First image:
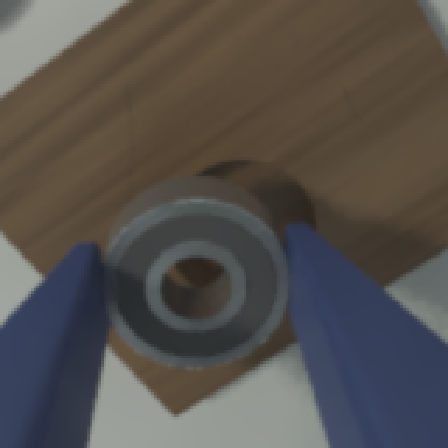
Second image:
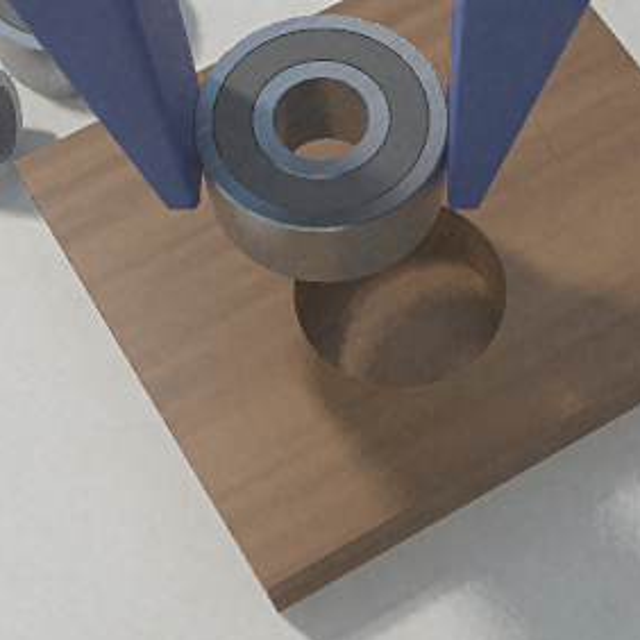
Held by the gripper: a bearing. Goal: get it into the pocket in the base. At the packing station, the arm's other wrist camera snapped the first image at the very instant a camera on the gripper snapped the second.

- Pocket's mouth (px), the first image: (241, 232)
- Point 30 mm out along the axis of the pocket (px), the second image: (400, 149)
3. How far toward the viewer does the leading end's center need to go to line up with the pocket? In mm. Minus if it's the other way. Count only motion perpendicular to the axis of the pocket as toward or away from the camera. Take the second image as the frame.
5.1
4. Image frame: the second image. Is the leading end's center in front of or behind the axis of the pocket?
Behind
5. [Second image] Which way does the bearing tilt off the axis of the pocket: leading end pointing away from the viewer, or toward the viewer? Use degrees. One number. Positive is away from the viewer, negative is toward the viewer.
0
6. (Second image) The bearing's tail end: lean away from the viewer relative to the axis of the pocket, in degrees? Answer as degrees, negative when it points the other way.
0
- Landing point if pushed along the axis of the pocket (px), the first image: (193, 215)
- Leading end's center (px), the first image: (195, 258)
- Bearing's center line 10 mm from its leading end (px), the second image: (321, 122)
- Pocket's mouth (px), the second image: (400, 289)
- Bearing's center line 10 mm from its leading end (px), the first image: (196, 286)
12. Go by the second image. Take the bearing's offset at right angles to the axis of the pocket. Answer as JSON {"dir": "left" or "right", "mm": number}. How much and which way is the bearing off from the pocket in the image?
{"dir": "left", "mm": 9.1}
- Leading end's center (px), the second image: (327, 177)
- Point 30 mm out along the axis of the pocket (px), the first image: (256, 309)
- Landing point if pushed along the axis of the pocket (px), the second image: (335, 262)
